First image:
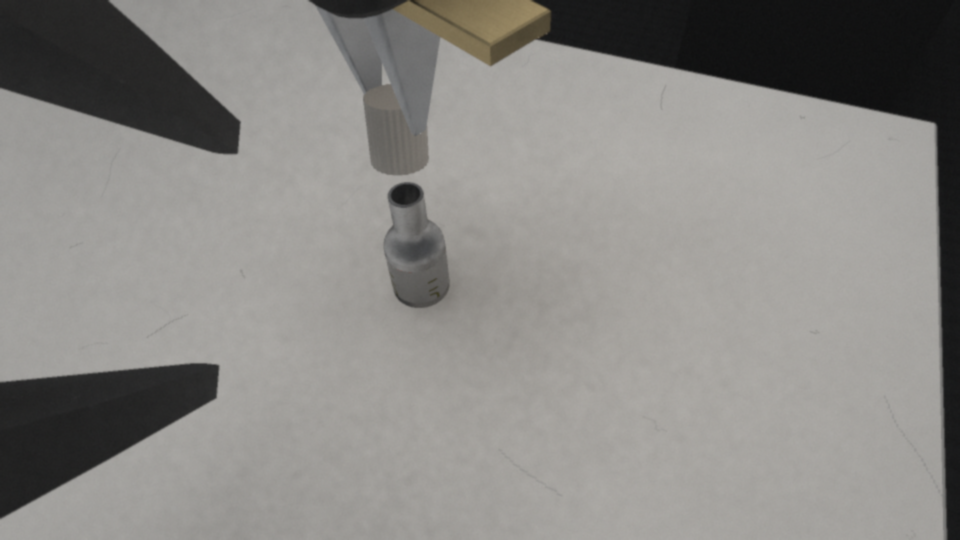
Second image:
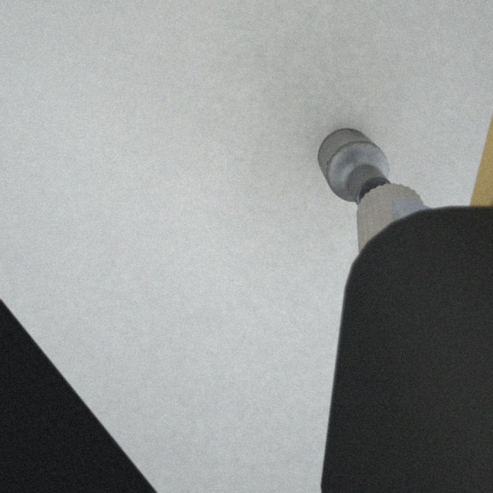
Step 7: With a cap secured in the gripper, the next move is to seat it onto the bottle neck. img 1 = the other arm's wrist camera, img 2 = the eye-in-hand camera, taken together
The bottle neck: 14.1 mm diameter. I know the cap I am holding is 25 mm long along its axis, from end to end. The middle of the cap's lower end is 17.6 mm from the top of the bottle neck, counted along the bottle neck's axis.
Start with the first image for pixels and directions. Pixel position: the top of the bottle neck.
(405,194)
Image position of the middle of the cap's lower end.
(399,160)
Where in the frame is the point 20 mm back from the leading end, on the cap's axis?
(395,108)
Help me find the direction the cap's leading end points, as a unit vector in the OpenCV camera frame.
[-0.01, 0.76, 0.65]
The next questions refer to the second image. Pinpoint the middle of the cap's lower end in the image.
(389,212)
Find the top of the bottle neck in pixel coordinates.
(375,195)
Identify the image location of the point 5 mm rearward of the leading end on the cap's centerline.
(391,220)
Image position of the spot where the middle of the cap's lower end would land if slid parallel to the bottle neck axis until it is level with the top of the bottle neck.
(375,194)
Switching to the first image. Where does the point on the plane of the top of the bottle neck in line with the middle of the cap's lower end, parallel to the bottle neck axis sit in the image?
(406,195)
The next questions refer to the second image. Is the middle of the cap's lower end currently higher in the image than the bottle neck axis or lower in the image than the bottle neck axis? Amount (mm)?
Higher, 0.5 mm
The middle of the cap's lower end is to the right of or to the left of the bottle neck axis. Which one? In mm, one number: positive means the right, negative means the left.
+0.2
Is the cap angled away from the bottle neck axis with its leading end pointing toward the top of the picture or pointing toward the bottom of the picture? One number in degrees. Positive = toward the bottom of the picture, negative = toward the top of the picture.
-7.0
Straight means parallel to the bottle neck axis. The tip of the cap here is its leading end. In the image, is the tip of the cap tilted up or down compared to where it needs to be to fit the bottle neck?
up
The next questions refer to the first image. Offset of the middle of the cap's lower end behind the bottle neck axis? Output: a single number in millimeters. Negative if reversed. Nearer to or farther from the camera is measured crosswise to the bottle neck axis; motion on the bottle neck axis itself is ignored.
-0.5
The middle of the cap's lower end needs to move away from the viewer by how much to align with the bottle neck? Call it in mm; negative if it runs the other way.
+0.5
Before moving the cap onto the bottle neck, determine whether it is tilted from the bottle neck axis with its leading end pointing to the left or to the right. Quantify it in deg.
Left, 4.4°
